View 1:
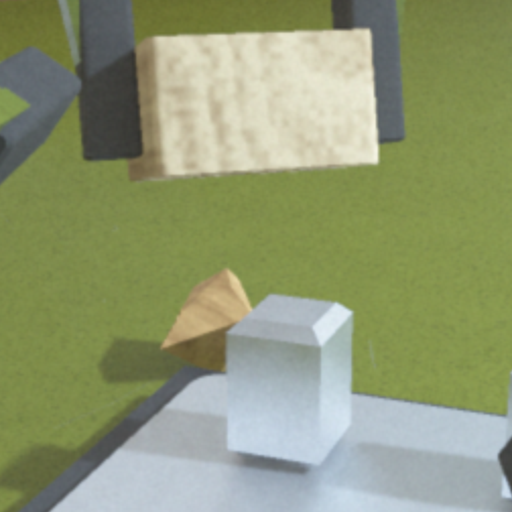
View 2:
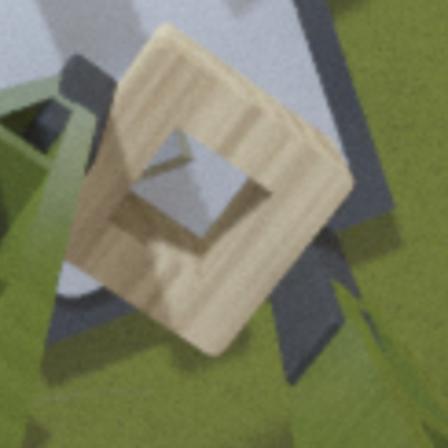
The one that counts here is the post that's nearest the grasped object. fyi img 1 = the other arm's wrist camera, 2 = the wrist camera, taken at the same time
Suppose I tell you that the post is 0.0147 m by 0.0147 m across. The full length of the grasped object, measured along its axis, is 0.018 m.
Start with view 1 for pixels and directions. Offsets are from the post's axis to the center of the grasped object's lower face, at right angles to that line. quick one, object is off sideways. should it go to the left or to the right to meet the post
to the right

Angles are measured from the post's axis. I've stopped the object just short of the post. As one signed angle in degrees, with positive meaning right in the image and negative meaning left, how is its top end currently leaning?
-4°

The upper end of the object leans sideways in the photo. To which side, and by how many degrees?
Left, 4°

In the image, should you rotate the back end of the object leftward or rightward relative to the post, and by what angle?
Rightward, 4°

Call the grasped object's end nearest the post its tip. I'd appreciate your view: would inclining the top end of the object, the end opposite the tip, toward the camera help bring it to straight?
Yes

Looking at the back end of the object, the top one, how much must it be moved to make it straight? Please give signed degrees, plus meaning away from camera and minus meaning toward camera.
-15°

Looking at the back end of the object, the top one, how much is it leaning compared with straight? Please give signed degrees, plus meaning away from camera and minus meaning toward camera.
+15°
